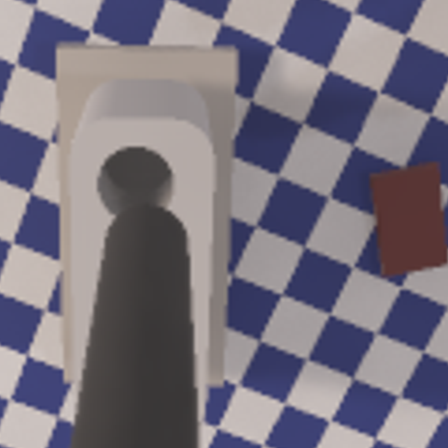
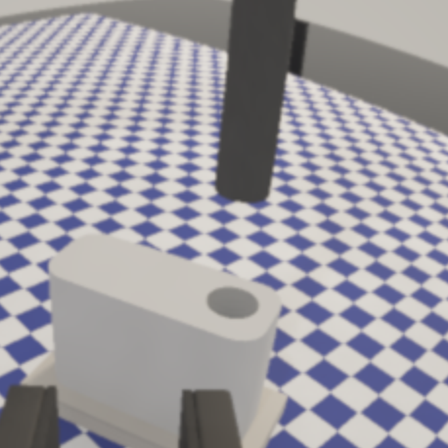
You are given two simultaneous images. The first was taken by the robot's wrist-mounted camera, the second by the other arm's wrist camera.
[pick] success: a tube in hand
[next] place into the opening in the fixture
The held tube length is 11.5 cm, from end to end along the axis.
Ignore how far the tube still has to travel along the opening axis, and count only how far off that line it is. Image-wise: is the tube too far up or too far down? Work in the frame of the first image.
Too far down
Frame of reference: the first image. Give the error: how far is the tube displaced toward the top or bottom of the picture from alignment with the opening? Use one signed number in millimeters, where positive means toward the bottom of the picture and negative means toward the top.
+1.0 mm
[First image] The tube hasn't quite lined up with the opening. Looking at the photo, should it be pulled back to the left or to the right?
It should be pulled back to the left.
